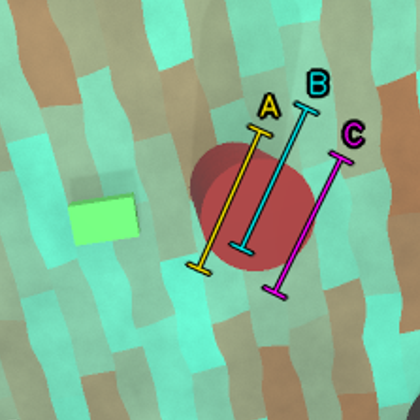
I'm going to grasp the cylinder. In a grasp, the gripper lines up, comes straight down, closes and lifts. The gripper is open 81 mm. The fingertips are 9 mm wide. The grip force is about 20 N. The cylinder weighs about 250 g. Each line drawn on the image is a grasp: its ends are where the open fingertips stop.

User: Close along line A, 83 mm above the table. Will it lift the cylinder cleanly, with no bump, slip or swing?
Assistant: Yes
